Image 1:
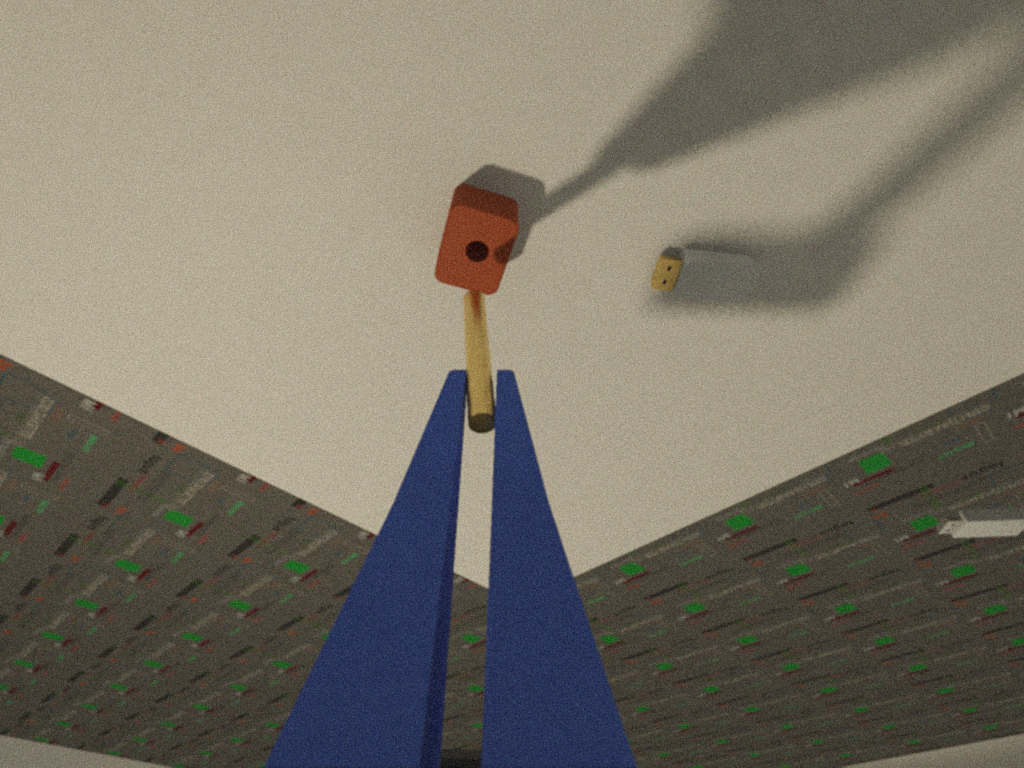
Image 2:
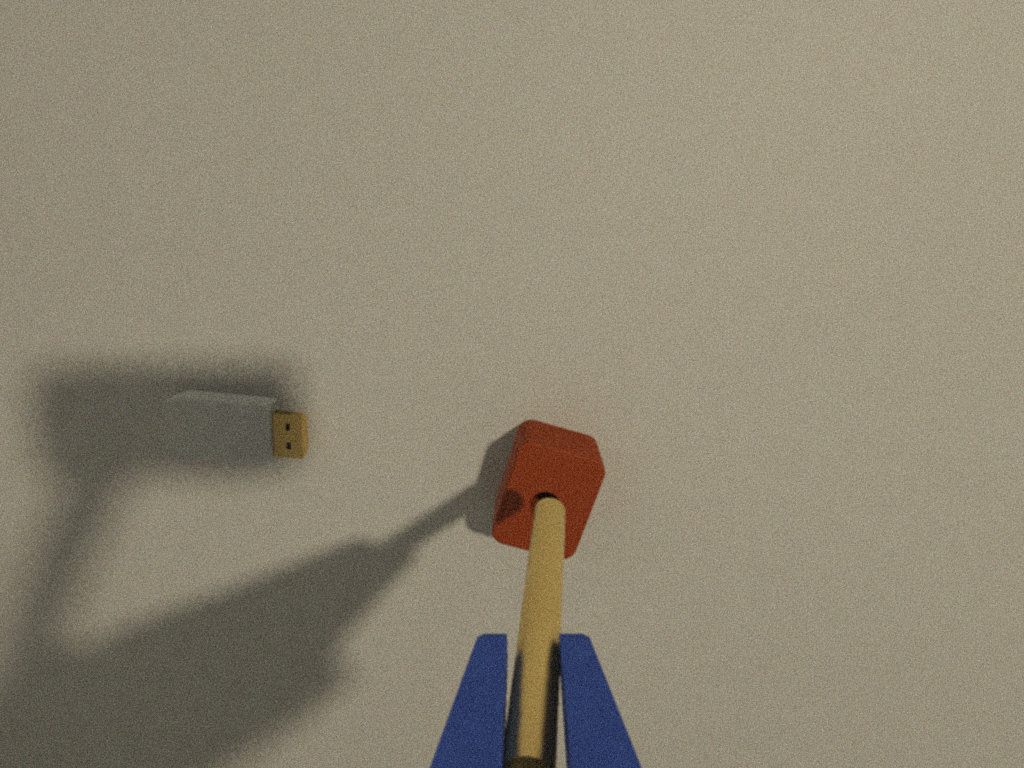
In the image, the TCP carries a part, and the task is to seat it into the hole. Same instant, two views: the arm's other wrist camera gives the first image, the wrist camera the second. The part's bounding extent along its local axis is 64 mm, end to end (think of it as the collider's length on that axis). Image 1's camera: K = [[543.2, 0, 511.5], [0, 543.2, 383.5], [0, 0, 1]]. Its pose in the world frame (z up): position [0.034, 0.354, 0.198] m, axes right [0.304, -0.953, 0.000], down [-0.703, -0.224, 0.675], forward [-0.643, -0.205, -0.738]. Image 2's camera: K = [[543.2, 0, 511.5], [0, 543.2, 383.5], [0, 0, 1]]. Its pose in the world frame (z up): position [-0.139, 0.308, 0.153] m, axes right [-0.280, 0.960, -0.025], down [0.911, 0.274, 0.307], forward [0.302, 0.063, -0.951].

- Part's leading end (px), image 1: (473, 299)
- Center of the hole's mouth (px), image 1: (477, 251)
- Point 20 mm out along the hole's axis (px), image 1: (474, 280)
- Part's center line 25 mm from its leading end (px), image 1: (476, 339)
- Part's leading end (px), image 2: (549, 511)
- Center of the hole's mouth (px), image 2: (544, 505)
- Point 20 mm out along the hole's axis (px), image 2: (547, 547)
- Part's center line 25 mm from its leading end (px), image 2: (544, 581)
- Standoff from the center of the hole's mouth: 17.8 mm
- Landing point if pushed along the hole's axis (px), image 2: (547, 477)
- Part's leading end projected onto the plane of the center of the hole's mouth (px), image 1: (476, 272)
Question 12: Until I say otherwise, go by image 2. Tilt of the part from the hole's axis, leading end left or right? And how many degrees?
5 deg right
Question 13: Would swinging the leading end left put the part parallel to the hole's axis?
Yes
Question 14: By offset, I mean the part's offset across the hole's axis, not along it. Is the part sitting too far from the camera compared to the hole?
No
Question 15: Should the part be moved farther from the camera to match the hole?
Yes
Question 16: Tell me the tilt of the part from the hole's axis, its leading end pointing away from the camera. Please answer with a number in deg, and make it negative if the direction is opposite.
-2
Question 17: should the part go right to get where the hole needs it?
no
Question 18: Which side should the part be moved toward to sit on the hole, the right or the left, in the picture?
left
